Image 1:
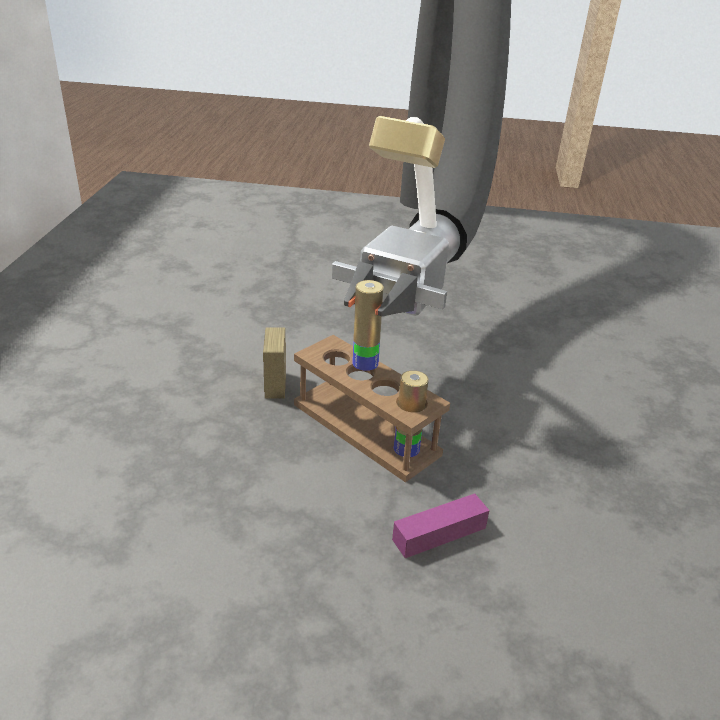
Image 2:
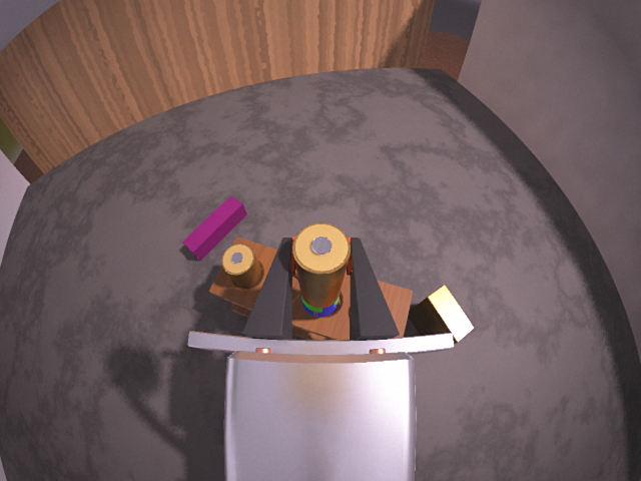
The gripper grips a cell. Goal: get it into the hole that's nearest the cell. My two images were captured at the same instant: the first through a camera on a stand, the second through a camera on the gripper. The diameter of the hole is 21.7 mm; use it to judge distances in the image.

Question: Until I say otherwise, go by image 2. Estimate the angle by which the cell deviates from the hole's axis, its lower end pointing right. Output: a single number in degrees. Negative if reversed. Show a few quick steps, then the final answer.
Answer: Lower end at (320, 300)
50 mm back along its center line: (321, 268)
If it were straight, that would be at (319, 268)
The difference has a component of 1.1 px right
At about 2.34 px/mm, that's 1.1 / 2.34 = 0.5 mm
Its back end leans asin(0.5 / 50) = 1° that way, so its lower end points left
Answer: -1
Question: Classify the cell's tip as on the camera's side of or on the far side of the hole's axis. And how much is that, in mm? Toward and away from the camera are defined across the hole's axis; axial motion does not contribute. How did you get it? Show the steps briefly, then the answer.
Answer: Image 2: lower end at (320, 300), hole at (324, 299)
Image 1: lower end at (365, 363), hole at (360, 371)
Let g be the gap along the axis, d the offset away from image 2's camera, and s the offset to the right in image 2
s ≈ -2.5 mm
In image 2 it looks -0.7 mm out along the axis: 0.28 g + 0.96 d + 0.03 s = -0.7
In image 1 it looks 6.7 mm out along the axis: 0.82 g - 0.52 d + 0.25 s = 6.7
Solving: g = 7.2 mm, d = -2.7 mm
Answer: camera's side, 2.7 mm
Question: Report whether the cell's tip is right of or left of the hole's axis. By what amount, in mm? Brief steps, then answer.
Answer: Lower end at (320, 300), hole at (324, 299)
Gap along the axis ≈ 7.2 mm
Pushed straight in, it lands at (320, 303)
Its miss has a component of 4.0 px left
Scale that way ≈ 1.58 px/mm
Offset = 4.0 / 1.58 = 2.5 mm
Answer: left, 2.5 mm
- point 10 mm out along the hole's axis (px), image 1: (361, 361)
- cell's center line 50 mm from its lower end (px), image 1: (368, 309)
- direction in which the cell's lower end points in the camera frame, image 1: [-0.03, 0.83, 0.56]
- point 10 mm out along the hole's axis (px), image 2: (324, 294)
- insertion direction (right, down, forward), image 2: [0.00, 0.49, 0.87]
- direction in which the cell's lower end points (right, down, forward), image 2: [-0.01, 0.49, 0.87]
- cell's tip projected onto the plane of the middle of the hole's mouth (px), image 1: (365, 370)
